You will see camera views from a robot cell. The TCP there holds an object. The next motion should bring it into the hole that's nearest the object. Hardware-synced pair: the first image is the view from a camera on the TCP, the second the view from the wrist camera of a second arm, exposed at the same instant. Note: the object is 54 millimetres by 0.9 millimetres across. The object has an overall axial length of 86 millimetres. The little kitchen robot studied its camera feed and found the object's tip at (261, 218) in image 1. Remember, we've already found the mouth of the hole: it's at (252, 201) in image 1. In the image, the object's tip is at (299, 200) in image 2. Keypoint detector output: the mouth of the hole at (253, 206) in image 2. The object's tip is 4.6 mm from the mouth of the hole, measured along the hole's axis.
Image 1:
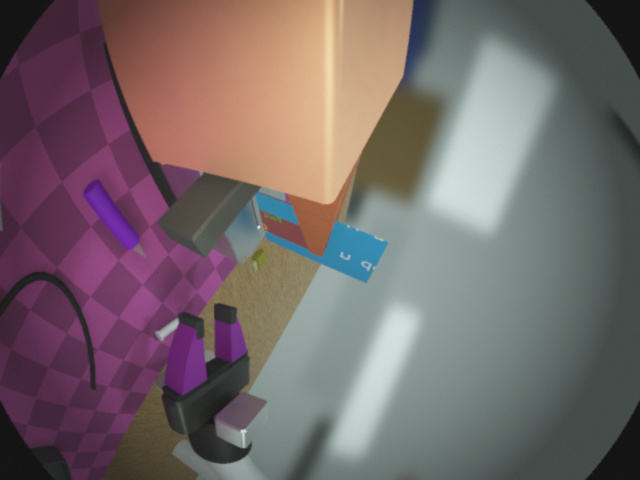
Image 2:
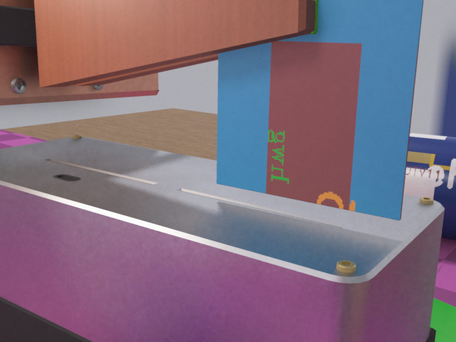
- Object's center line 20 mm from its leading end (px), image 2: (303, 126)
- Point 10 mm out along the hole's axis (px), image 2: (254, 172)
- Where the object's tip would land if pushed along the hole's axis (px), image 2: (298, 216)
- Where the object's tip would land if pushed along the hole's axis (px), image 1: (256, 216)
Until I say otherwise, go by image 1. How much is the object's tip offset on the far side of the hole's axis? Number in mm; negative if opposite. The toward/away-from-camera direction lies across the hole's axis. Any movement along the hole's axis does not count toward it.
12.0
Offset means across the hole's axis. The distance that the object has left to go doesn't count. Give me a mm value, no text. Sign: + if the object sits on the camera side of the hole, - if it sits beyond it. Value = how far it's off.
-12.0
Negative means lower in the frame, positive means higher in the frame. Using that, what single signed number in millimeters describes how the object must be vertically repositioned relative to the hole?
+8.3 mm
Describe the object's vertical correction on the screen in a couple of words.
Move it up
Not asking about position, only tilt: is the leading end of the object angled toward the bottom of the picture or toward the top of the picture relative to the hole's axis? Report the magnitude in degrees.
1° up
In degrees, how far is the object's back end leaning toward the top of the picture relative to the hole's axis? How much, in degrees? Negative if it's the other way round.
-1
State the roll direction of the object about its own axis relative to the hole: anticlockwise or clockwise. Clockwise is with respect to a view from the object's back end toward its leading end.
Anticlockwise
